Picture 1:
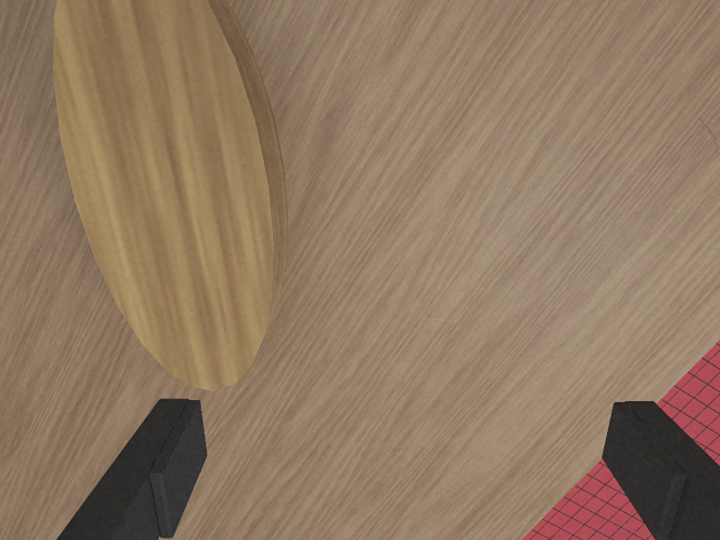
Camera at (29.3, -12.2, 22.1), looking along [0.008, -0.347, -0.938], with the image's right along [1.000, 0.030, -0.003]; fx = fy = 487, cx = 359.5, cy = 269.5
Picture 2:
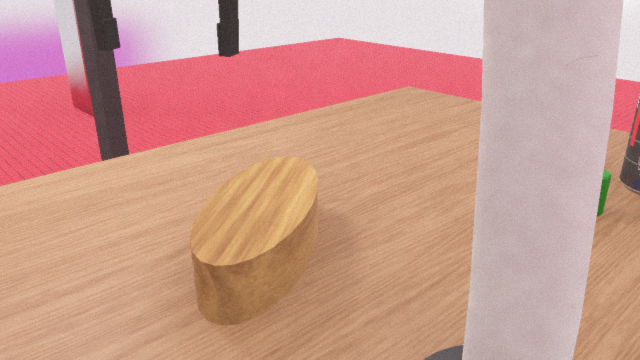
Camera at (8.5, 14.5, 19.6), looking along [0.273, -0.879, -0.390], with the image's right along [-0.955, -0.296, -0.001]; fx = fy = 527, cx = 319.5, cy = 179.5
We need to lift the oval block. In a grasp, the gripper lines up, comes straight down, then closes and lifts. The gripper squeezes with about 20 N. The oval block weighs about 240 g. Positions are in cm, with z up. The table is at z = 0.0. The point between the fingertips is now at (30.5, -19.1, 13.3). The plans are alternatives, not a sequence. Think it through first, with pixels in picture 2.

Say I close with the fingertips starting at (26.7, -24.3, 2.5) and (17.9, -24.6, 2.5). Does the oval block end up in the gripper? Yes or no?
Open fingertips: (252, 170) and (351, 181)
Their height above the table: 2.5 cm
Way in: clear.
The fingers overlap it by 1.6 cm from their tips.
They meet a corner or a slope.
That's too steep for friction to hold.
Answer: No

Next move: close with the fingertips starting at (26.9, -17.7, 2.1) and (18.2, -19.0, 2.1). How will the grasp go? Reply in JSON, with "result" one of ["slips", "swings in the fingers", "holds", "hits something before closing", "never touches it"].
Open fingertips: (214, 206) and (328, 214)
Their height above the table: 2.1 cm
Way in: clear.
The fingers overlap it by 2.0 cm from their tips.
Width at the pads: 7.1 cm
Once gripped, the pads press on it head-on.
Weight: about 240 g
Center of mass: (262, 225), 2.3 cm horizontally from the middle of where it's gripped
The pads can hold that.
Answer: {"result": "holds"}
